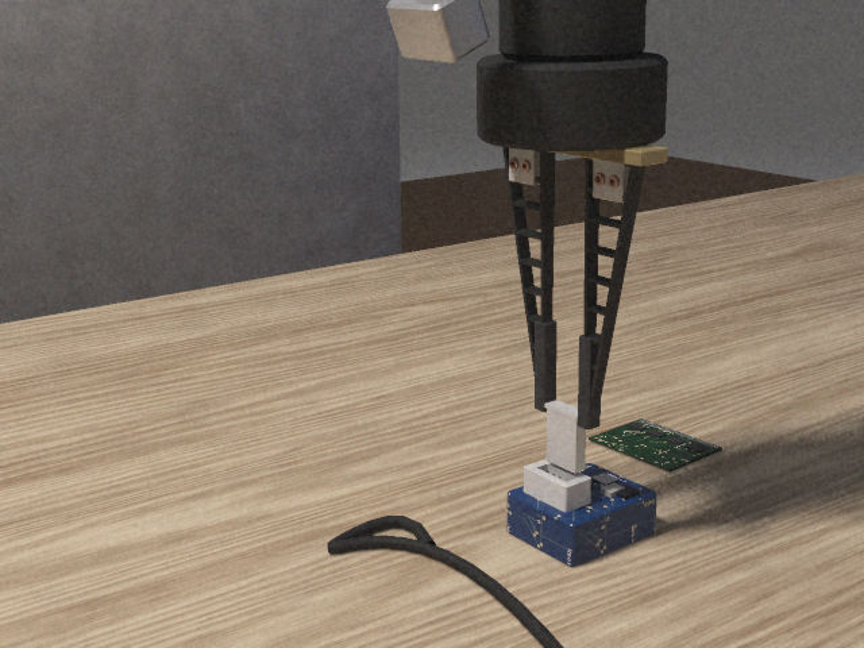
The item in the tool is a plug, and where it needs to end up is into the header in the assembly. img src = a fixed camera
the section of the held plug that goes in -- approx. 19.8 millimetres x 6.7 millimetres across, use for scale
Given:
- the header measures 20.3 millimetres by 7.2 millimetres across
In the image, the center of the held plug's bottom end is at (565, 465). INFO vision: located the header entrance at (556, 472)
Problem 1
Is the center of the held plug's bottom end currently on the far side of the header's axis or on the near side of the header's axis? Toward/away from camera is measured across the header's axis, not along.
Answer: Far side
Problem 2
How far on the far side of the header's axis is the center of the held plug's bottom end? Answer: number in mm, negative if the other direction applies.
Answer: +3.9
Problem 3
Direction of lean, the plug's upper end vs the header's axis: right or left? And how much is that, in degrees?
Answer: 0°
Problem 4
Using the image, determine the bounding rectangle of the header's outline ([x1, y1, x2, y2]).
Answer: [536, 463, 577, 481]
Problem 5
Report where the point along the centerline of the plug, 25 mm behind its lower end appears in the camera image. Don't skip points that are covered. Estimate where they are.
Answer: (566, 415)
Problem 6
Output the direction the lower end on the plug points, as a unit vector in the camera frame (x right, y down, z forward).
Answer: [0.01, 0.96, 0.29]
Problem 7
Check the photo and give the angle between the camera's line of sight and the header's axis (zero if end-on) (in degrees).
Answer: 66°
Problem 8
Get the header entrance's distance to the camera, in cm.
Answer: 55.9 cm
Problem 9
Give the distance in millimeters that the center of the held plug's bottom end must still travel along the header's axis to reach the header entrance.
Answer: 2.0 mm
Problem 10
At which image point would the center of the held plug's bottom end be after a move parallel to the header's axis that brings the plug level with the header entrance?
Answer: (565, 469)
